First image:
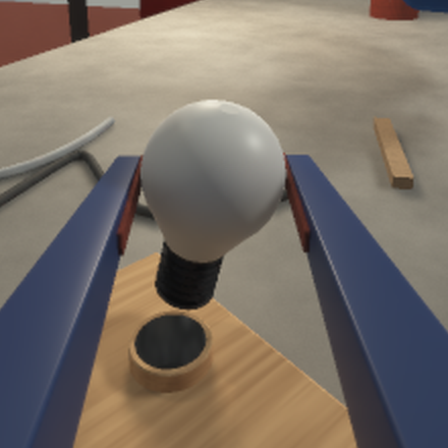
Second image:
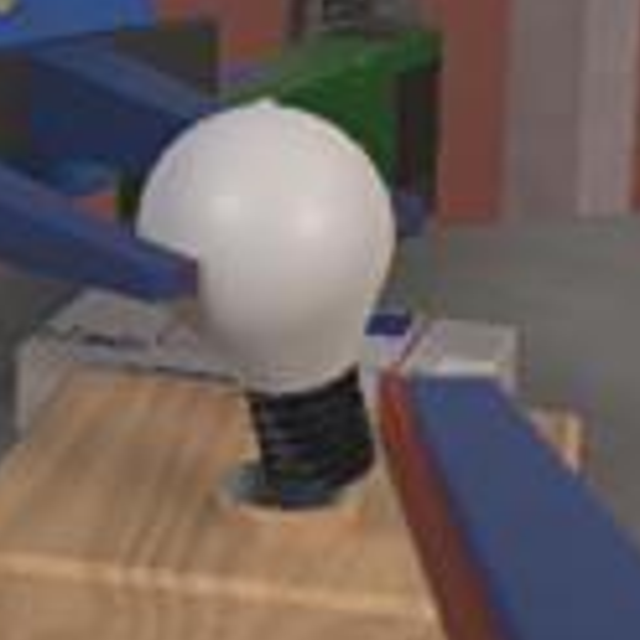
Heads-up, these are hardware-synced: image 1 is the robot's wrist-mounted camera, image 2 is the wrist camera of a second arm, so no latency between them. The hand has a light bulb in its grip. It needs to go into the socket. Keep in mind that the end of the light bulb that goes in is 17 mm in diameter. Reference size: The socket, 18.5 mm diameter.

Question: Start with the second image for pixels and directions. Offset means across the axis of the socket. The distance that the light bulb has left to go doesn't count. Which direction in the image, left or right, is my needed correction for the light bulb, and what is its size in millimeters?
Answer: Left, 5.1 mm
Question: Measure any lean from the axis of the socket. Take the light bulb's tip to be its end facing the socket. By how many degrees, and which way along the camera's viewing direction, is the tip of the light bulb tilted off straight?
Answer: 4° away from the camera
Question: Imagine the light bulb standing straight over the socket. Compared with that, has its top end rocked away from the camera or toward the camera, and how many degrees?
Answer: Toward the camera, 4 degrees.
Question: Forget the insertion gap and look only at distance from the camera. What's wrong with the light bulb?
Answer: Too close to the camera.
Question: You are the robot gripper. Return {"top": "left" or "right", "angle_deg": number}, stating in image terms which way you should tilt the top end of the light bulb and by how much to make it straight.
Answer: {"top": "right", "angle_deg": 13}
